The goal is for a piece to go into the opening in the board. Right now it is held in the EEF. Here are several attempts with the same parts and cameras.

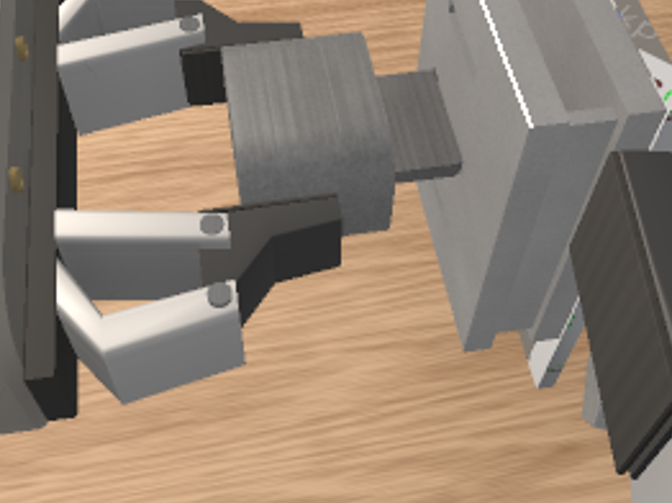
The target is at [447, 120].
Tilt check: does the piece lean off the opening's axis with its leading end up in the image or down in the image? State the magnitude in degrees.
0°
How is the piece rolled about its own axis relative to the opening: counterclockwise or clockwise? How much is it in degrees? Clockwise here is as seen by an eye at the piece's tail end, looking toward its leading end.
0°
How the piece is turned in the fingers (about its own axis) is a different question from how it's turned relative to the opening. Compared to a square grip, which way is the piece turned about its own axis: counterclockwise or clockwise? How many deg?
0°
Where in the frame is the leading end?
[446, 120]
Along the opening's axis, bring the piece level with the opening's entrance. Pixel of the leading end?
[447, 120]
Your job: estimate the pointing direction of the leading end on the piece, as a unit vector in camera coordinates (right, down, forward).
[0.99, -0.12, 0.10]

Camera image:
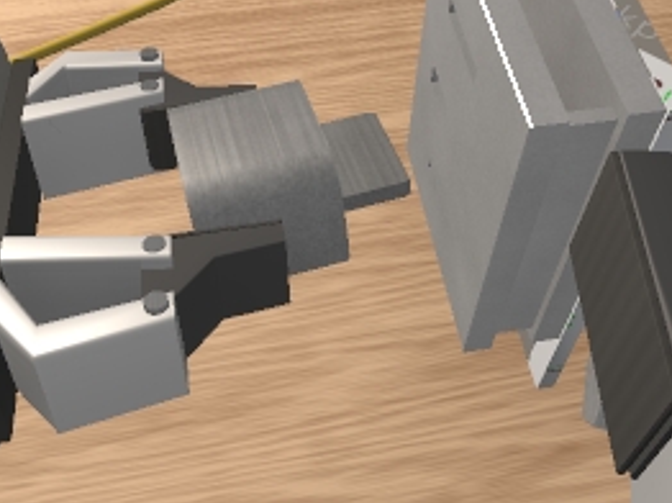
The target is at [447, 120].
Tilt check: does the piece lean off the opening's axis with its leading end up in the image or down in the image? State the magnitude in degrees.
6° up
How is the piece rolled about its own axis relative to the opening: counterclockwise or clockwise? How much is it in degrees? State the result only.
14° counterclockwise
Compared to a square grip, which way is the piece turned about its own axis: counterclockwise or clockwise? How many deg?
0°
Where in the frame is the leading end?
[392, 151]
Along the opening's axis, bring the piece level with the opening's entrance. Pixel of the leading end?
[442, 145]
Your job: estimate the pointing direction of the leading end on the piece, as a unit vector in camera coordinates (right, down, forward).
[0.96, -0.24, 0.12]

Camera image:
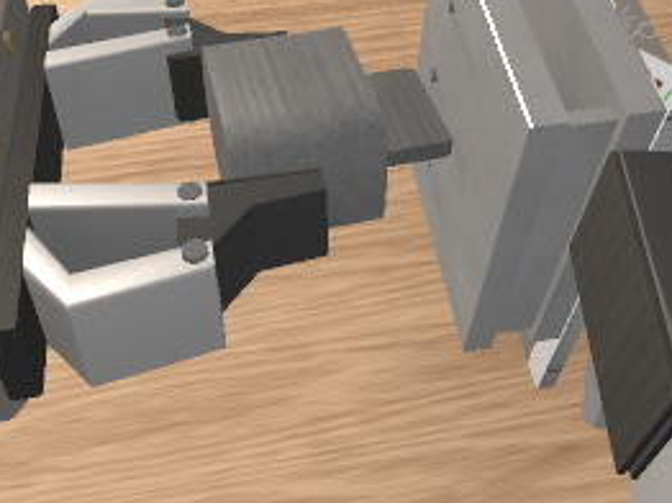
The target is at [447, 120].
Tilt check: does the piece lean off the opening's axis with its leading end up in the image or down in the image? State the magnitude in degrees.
3° up
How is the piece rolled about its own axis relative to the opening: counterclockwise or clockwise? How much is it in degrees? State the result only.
11° counterclockwise
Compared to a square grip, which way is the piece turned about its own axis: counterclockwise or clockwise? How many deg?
2° clockwise
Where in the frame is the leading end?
[431, 109]
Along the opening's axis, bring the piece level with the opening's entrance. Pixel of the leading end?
[446, 107]
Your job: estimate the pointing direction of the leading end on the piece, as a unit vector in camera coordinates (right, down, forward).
[0.97, -0.17, 0.16]

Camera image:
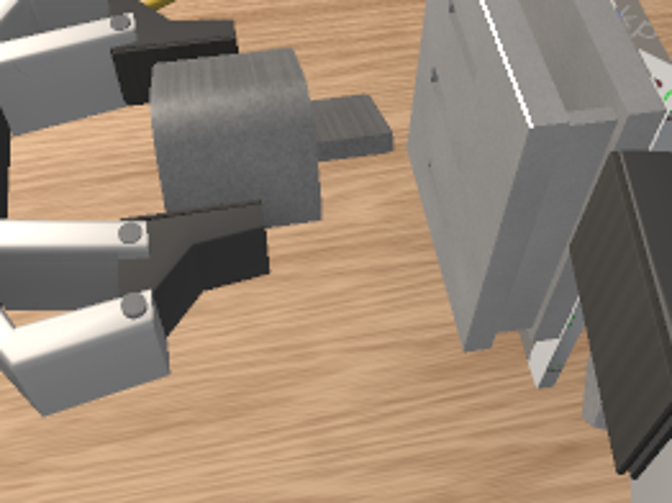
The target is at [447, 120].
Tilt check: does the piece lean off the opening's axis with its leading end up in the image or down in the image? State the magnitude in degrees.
1° up
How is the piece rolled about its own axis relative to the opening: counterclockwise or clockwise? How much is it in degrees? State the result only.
31° counterclockwise
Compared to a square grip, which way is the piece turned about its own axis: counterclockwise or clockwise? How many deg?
31° counterclockwise
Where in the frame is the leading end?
[381, 121]
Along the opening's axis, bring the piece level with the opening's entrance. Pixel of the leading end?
[447, 112]
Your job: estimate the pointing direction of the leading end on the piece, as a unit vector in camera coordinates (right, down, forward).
[0.99, -0.13, 0.09]

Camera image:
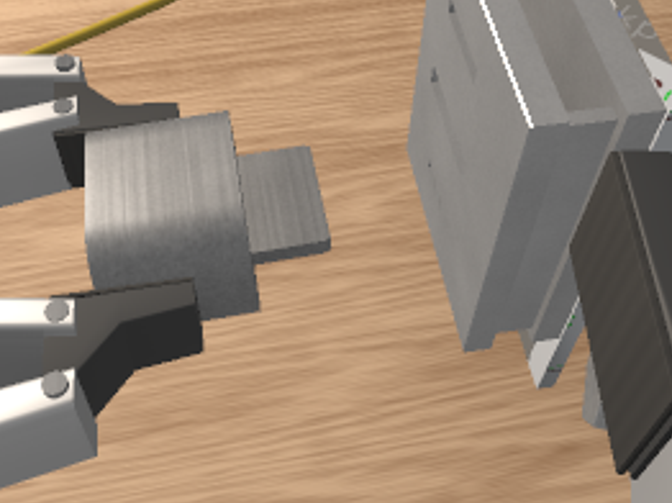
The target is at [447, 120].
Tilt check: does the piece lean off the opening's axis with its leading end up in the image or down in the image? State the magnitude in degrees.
2° up
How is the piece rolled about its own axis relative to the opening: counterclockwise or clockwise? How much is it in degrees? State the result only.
4° counterclockwise
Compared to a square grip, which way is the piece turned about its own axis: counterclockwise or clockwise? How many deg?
0°
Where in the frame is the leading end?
[320, 196]
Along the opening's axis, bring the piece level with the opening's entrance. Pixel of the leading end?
[455, 178]
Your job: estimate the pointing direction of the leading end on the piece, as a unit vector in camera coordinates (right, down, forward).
[0.98, -0.16, 0.07]

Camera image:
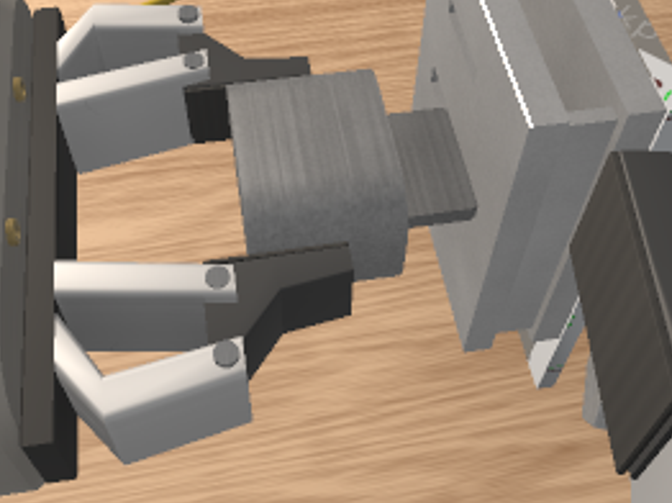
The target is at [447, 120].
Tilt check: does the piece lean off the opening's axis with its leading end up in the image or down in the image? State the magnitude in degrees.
0°
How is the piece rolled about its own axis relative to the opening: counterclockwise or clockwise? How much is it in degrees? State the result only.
0°
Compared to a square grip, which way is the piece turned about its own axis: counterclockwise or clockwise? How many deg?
0°
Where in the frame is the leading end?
[460, 161]
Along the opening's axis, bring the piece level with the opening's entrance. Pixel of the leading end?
[461, 161]
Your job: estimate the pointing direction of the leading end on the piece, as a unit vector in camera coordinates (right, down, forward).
[0.99, -0.12, 0.10]

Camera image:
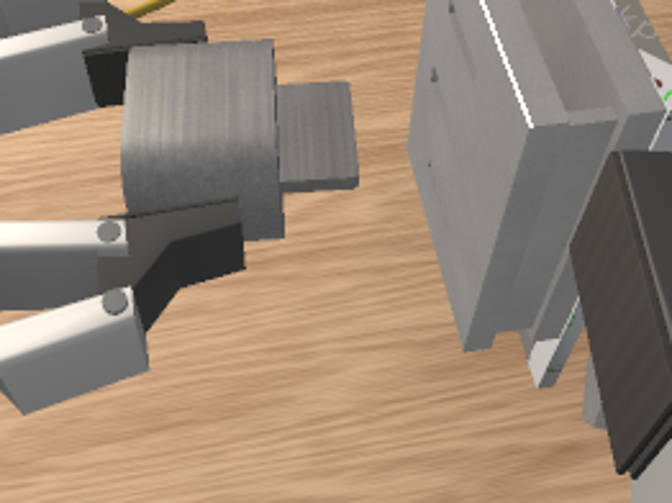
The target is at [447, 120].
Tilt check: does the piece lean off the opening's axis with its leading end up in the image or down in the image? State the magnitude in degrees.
3° down
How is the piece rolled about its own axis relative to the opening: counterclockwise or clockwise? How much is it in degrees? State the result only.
0°
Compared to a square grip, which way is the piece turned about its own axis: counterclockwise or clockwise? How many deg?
0°
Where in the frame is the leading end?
[354, 132]
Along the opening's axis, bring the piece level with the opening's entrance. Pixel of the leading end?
[447, 121]
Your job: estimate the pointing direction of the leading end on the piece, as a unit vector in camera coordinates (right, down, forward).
[1.00, -0.06, 0.01]
